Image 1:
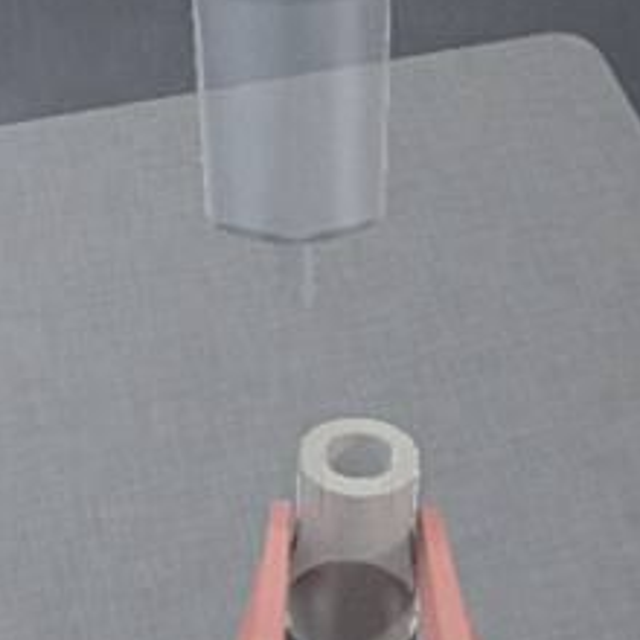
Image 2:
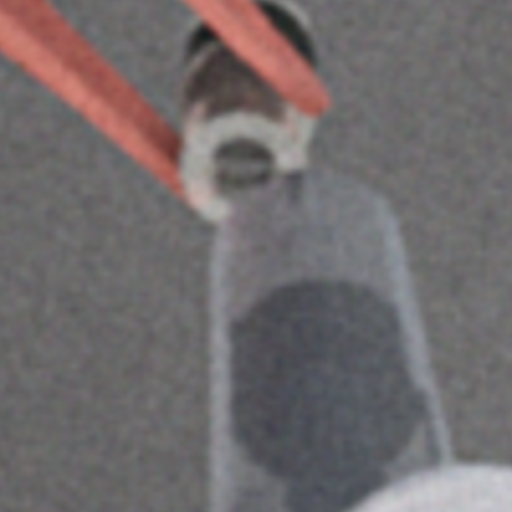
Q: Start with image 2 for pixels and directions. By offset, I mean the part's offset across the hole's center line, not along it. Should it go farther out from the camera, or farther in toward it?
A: Farther out from the camera, 4 mm.
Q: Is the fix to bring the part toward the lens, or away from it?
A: Away from the lens, 4 mm.
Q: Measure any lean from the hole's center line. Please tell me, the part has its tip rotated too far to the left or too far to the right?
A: Too far to the left.
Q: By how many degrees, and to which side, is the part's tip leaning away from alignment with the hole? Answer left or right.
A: 3 degrees, left
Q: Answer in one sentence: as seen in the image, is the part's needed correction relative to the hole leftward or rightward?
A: Its needed correction is leftward.
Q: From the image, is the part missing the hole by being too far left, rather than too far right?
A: No
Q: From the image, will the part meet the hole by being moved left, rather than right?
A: Yes
